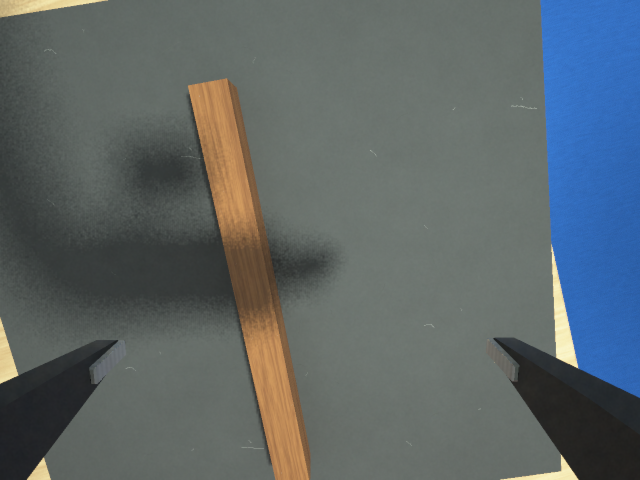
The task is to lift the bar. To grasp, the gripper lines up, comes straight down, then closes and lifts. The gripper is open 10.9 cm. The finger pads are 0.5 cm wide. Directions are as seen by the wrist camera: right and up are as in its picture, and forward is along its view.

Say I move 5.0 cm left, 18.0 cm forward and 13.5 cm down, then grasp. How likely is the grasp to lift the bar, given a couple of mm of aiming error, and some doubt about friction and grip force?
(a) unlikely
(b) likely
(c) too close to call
c

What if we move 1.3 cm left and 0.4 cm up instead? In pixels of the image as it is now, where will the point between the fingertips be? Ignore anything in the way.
(262, 332)

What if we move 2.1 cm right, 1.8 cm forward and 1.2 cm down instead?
(370, 365)

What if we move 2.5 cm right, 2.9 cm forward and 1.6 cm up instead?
(375, 281)

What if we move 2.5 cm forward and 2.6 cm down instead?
(308, 400)
